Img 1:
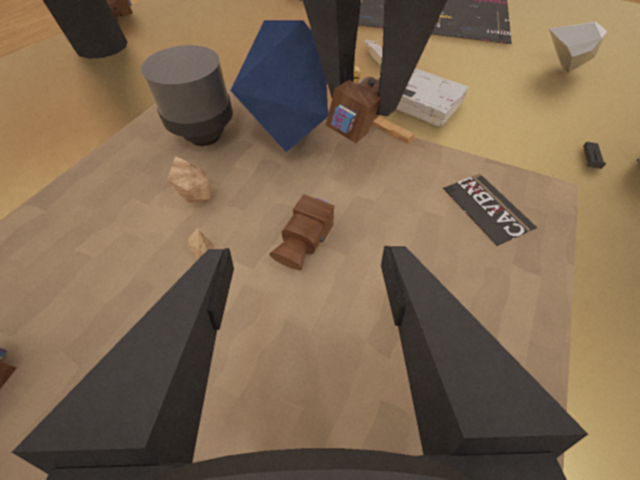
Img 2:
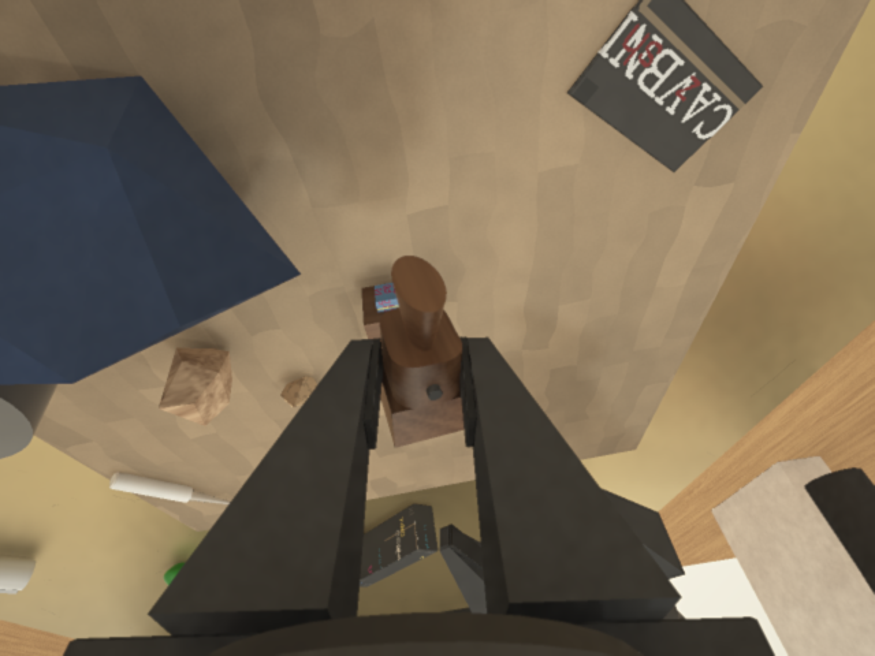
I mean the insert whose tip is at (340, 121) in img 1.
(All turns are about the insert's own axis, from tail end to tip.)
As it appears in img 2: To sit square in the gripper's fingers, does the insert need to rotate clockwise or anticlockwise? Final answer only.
clockwise
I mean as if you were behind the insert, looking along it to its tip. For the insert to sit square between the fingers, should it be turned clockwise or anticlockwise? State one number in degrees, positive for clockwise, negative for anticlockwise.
16
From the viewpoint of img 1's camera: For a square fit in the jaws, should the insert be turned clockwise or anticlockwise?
anticlockwise
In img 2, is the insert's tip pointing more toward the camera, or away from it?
away
